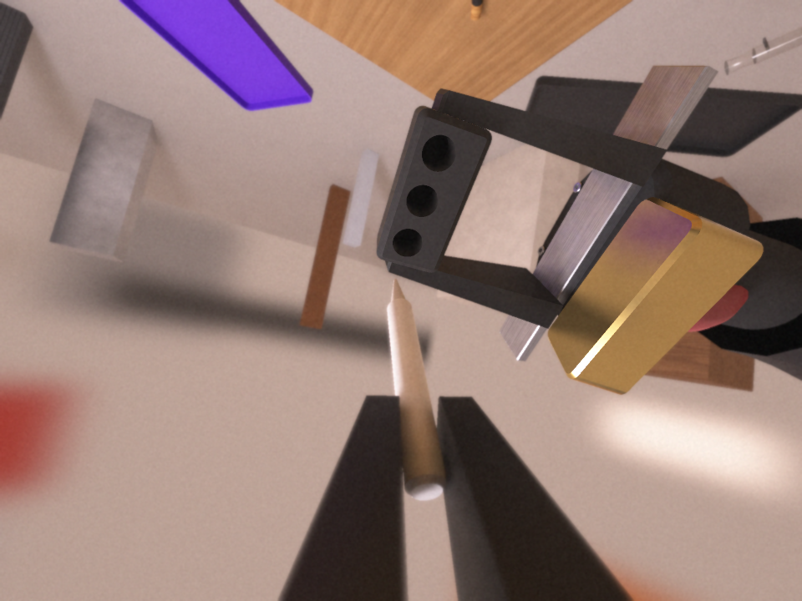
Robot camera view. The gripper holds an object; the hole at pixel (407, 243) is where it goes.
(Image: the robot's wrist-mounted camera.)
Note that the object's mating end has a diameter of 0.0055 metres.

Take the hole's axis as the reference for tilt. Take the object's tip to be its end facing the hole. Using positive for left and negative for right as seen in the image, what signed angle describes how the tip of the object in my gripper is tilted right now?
2°

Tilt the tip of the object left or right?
Right

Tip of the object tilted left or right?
Left

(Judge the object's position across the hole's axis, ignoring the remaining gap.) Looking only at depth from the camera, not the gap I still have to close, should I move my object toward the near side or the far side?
Toward the near side.

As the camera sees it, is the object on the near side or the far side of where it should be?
the far side

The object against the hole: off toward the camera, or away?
away

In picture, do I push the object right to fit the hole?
Yes

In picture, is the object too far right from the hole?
No

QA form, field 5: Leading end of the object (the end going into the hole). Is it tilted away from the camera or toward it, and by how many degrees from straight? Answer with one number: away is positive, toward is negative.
-2°

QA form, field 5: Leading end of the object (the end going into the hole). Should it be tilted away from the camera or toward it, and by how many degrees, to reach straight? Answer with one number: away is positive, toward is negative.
2°
